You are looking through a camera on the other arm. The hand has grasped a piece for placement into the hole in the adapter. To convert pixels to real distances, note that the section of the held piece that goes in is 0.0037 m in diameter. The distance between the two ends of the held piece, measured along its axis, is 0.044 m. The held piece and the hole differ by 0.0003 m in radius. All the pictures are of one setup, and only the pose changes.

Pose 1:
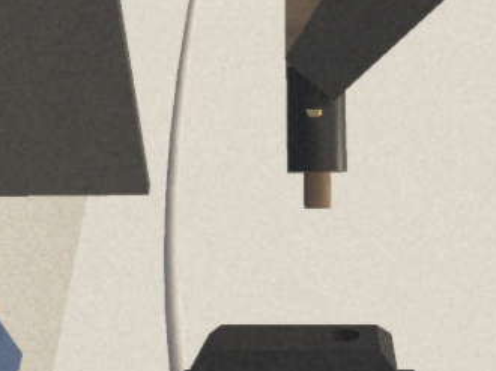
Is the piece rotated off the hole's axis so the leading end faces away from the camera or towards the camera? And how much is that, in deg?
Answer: 11 deg towards
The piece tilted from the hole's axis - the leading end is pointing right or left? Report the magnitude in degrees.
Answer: 1 deg right
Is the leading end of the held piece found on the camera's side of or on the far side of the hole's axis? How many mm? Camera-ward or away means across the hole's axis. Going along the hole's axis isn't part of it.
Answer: 1.1 mm to the camera's side
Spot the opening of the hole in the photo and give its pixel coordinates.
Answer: (344,334)
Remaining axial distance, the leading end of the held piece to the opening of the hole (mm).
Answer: 17.9 mm

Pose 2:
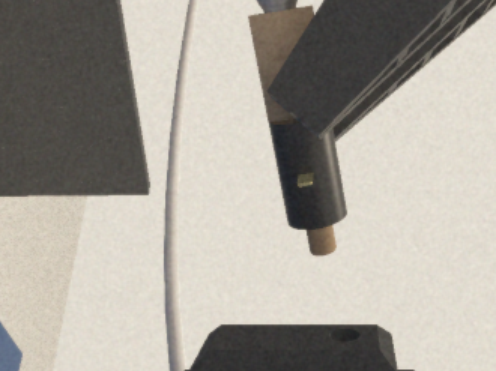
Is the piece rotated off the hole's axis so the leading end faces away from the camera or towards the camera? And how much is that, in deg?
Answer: 9 deg away
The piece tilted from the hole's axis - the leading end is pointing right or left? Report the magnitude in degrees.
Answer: 9 deg right
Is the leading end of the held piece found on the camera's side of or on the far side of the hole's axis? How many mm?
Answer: 0.5 mm to the far side
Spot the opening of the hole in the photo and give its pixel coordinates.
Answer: (344,334)
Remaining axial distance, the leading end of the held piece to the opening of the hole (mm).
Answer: 11.8 mm

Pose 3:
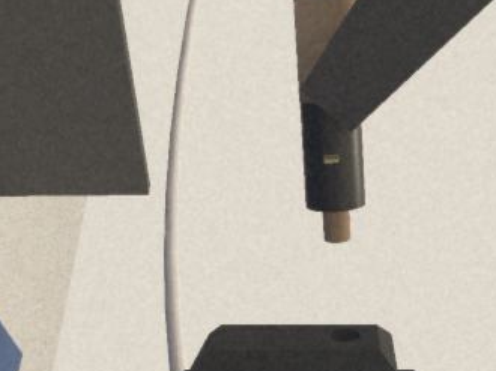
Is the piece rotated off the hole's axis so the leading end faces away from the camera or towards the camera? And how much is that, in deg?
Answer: 2 deg away
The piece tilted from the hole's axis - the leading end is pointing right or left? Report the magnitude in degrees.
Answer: 3 deg right
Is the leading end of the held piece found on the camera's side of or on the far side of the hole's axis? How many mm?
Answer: 0.4 mm to the far side
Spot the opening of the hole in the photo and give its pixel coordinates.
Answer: (344,334)
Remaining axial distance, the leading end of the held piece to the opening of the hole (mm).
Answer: 13.3 mm

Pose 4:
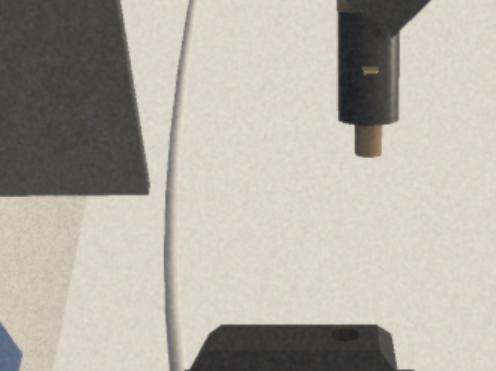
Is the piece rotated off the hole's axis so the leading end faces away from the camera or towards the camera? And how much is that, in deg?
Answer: 8 deg away
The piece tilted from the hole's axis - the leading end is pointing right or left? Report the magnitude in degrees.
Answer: 0 deg
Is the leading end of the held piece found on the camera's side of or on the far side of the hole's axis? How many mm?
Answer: 0.1 mm to the camera's side
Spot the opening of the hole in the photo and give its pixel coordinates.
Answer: (344,334)
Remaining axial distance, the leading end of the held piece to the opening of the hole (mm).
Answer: 25.2 mm

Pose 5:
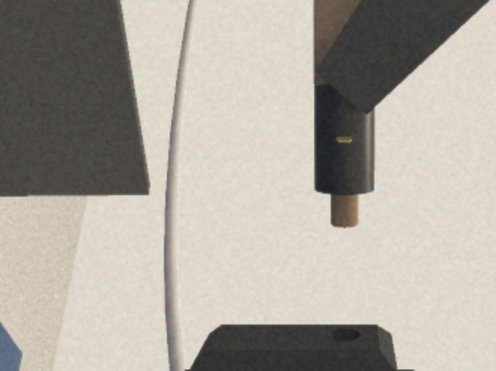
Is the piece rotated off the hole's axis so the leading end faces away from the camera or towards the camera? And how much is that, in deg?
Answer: 0 deg
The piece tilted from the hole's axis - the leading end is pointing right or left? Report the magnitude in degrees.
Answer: 0 deg
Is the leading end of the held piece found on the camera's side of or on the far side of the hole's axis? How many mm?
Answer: 0.0 mm
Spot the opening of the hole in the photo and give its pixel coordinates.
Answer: (344,334)
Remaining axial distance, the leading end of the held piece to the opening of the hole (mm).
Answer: 15.4 mm

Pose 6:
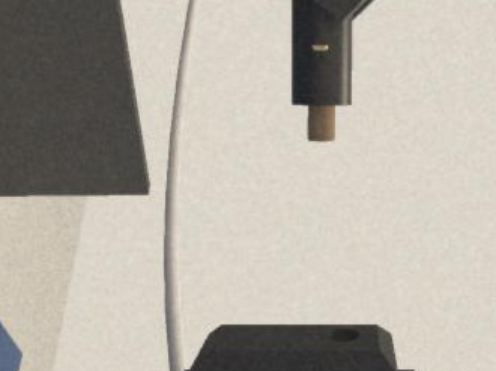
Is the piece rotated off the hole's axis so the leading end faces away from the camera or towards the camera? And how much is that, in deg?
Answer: 0 deg
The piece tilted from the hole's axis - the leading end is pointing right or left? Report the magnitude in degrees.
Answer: 1 deg left
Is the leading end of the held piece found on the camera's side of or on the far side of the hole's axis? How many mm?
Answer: 0.1 mm to the far side
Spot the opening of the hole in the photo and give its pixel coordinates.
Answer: (344,334)
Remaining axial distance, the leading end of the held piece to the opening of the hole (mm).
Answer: 27.1 mm

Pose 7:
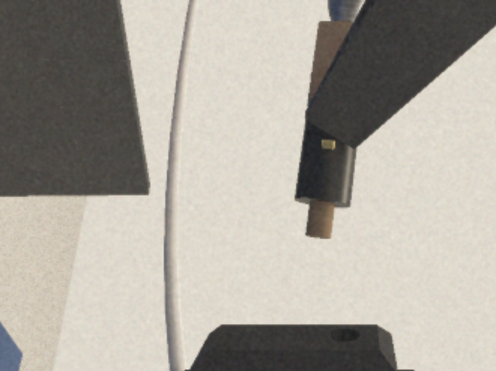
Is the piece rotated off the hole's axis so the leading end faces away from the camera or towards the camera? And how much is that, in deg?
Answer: 19 deg towards
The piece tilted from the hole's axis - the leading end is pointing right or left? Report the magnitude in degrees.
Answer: 7 deg left
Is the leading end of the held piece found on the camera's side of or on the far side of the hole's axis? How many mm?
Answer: 3.3 mm to the far side
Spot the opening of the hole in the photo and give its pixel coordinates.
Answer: (344,334)
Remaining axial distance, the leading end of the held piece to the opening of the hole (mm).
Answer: 12.8 mm

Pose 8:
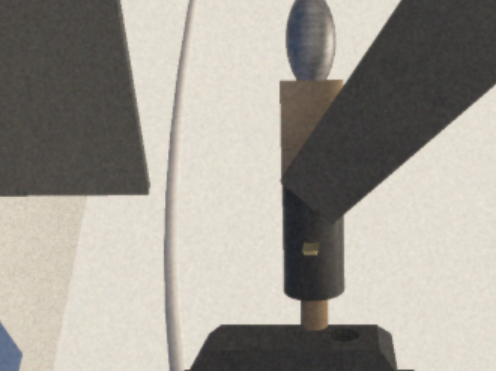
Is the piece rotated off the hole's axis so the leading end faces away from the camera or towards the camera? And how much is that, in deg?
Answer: 1 deg away
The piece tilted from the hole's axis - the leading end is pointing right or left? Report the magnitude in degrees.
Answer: 1 deg right
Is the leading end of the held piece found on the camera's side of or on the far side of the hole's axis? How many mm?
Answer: 1.5 mm to the camera's side
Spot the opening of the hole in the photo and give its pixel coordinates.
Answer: (344,334)
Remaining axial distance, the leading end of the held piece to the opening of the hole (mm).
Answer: 2.0 mm
